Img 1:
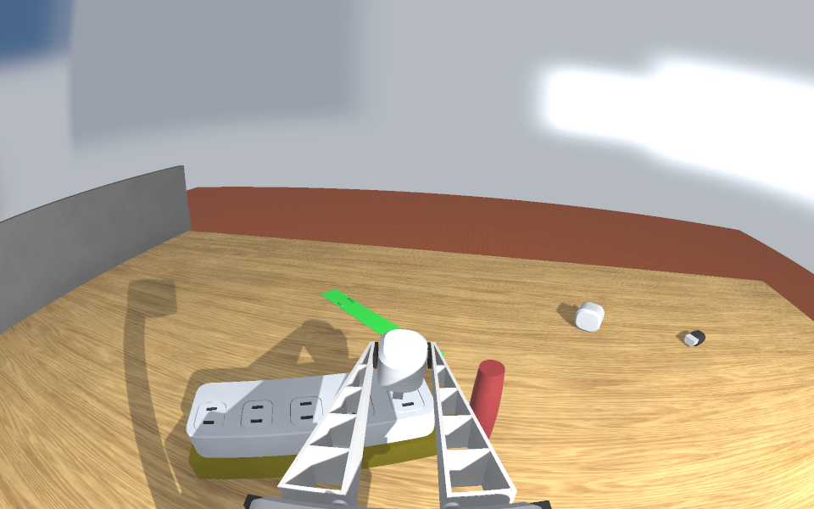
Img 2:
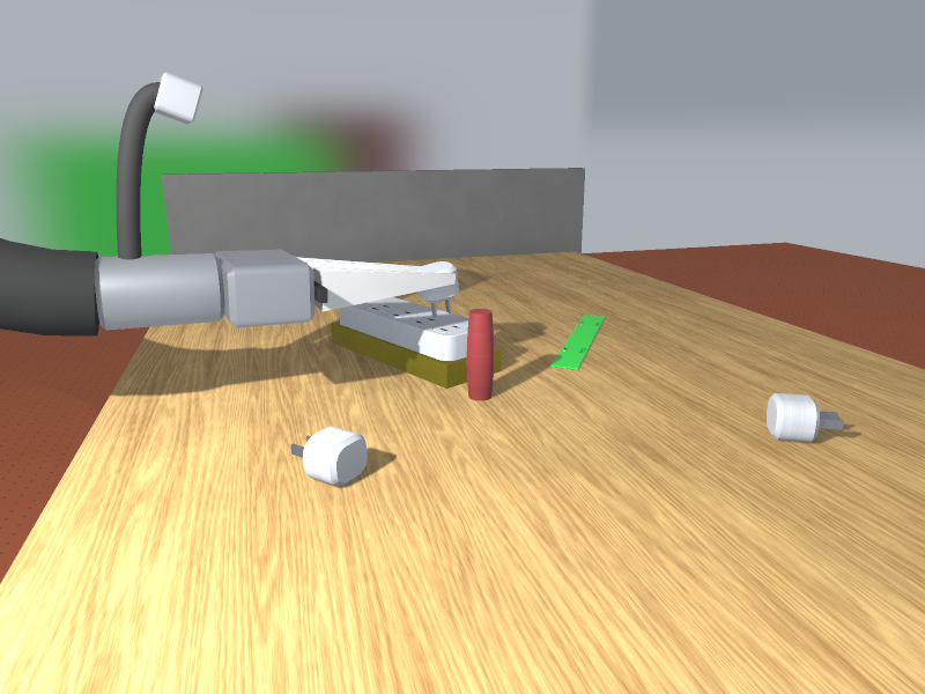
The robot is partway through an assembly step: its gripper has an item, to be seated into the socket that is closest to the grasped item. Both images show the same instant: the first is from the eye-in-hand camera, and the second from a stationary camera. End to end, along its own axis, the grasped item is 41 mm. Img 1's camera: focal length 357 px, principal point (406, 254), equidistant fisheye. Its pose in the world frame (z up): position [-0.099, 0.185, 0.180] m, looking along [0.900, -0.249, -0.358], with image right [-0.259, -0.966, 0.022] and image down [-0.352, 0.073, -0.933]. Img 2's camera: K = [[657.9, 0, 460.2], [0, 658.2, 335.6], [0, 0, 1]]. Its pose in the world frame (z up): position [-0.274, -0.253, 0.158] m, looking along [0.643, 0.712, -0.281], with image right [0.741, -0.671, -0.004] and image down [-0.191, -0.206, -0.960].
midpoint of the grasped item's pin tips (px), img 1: (397, 390)
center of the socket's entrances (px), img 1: (405, 397)
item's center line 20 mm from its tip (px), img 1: (400, 370)
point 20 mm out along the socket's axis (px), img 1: (406, 375)
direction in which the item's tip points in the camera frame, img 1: [-0.10, 0.86, 0.50]
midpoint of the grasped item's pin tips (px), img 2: (441, 314)
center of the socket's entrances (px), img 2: (449, 328)
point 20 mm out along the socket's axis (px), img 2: (449, 304)
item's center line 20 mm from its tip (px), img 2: (438, 291)
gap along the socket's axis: 11 mm
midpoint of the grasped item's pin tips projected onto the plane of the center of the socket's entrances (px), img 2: (442, 327)
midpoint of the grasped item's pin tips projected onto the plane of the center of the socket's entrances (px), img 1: (397, 402)

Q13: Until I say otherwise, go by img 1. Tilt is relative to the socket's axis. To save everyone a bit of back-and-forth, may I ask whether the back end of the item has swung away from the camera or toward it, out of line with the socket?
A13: Toward

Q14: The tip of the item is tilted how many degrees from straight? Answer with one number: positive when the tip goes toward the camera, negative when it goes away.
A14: -9°

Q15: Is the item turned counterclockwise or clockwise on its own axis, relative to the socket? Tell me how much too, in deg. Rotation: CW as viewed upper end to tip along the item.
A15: 16° clockwise

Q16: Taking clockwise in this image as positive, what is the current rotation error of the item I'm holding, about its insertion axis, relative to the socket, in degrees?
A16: +16°

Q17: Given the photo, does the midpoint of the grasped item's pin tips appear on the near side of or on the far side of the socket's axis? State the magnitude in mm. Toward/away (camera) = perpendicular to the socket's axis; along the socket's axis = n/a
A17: 5 mm to the near side

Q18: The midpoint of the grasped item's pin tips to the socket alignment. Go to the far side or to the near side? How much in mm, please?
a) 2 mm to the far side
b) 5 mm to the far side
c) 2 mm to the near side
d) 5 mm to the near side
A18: b

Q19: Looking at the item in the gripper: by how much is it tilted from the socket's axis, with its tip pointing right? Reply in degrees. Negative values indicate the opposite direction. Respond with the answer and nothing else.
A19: -4
